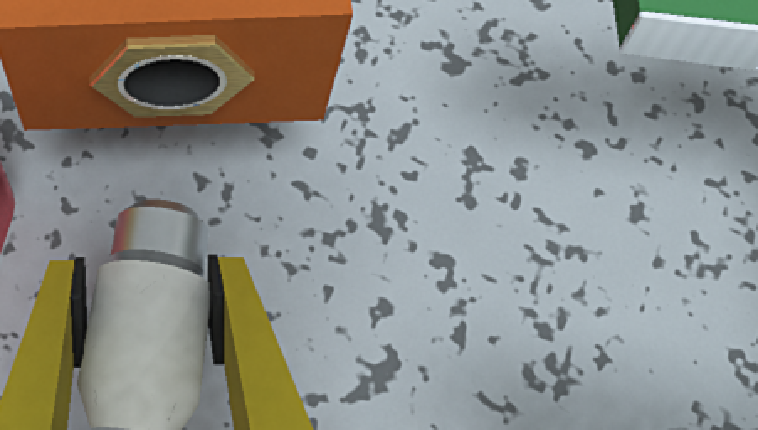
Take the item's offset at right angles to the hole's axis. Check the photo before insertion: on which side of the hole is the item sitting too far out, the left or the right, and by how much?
The left, 2.4 mm
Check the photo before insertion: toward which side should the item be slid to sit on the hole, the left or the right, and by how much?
The right, 2.4 mm
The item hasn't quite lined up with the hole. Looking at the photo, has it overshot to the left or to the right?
It has overshot to the left.
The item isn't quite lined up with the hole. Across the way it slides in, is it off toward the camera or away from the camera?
away
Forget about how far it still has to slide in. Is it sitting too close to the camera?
No
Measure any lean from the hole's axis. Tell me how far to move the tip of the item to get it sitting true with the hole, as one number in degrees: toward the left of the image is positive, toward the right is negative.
10°
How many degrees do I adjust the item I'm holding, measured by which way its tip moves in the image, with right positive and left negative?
-10°
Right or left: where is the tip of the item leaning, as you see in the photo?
right
